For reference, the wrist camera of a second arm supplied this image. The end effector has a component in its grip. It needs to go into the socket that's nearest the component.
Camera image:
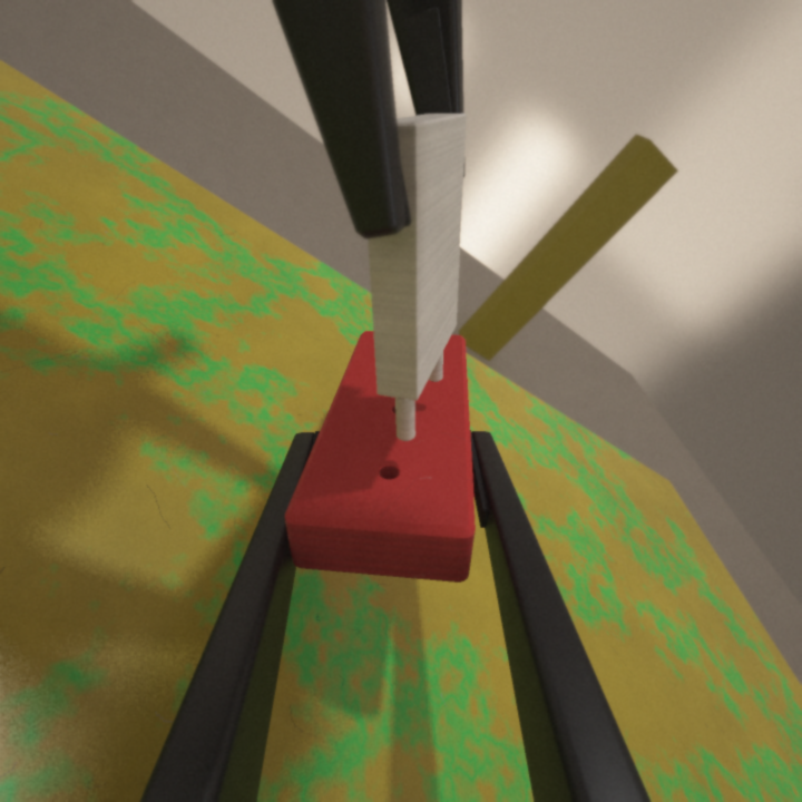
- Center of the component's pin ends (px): [421, 405]
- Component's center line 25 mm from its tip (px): [421, 320]
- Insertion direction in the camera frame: [-0.01, 0.85, 0.53]
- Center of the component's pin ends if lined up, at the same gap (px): [395, 409]
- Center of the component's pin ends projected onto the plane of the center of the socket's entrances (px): [420, 433]
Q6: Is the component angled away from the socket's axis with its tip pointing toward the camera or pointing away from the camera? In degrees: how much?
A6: 1° away
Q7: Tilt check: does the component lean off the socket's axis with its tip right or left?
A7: Right
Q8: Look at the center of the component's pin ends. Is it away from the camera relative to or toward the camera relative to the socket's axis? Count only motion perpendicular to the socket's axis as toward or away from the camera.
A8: Away
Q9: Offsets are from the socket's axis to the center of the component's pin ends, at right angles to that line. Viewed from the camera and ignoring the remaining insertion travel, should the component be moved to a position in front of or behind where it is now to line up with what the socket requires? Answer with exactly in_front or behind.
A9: in_front
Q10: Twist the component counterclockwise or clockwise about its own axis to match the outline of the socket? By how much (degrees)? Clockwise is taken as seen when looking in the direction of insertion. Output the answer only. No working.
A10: 12° counterclockwise
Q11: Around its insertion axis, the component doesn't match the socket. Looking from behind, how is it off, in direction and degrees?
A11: Clockwise by 12°
